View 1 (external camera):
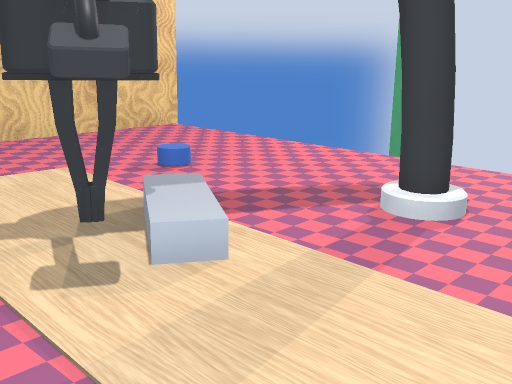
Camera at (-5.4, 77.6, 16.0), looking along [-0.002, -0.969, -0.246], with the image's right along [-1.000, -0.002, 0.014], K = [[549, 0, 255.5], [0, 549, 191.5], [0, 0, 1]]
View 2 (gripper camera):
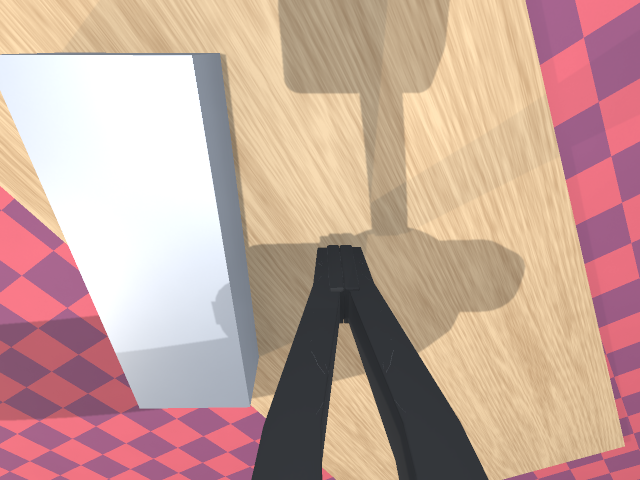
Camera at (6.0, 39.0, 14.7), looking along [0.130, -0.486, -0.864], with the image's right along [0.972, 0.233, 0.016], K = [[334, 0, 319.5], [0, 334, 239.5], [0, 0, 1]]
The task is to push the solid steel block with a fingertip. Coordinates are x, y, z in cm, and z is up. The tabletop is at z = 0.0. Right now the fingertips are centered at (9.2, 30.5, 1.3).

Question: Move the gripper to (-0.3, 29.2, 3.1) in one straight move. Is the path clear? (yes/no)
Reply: no

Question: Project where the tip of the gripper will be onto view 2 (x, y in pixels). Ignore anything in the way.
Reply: (116, 267)

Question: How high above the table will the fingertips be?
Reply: 3.1 cm
